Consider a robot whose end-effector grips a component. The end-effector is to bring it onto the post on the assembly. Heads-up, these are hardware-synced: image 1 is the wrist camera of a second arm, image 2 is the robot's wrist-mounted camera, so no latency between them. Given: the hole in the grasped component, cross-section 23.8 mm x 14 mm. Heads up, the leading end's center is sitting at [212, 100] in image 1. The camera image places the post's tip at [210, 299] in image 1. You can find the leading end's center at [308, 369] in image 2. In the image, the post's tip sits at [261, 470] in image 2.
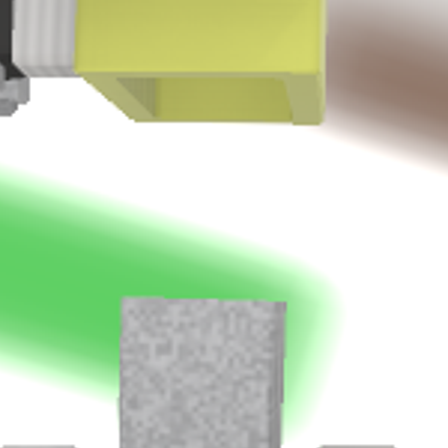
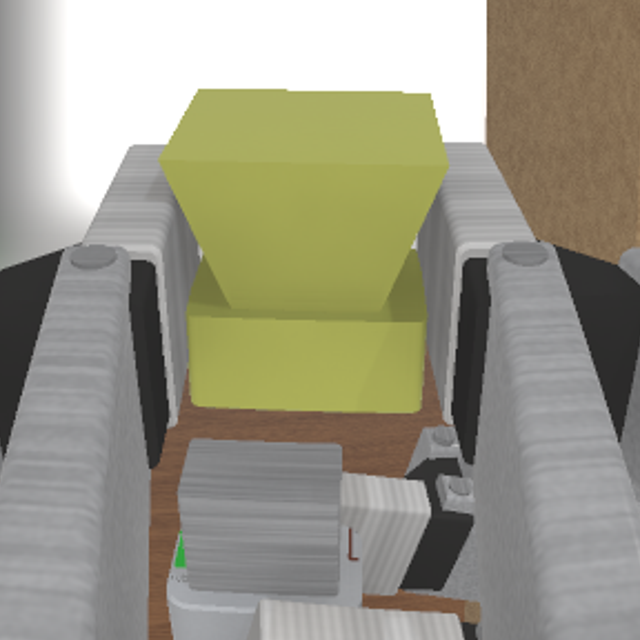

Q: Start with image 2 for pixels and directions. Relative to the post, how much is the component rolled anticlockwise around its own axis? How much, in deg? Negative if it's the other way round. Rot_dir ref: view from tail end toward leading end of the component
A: 0
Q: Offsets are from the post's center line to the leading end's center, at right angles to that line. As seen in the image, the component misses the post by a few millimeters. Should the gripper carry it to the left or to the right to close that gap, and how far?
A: To the left, 7 mm
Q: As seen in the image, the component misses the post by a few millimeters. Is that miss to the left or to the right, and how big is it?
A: To the right, 7 mm
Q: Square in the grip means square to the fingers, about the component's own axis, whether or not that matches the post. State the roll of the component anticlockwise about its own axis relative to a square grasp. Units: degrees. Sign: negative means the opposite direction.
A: -3
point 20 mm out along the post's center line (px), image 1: [216, 94]
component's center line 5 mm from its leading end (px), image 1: [213, 47]
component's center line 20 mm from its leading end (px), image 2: [308, 238]
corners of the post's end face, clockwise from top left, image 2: [190, 438], [342, 443], [340, 503], [176, 496]
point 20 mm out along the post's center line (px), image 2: [257, 358]
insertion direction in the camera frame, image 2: [-0.01, 0.94, 0.35]
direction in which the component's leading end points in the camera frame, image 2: [-0.01, 0.94, 0.35]
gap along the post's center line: 18 mm
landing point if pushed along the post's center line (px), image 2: [309, 470]
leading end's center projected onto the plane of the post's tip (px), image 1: [206, 299]
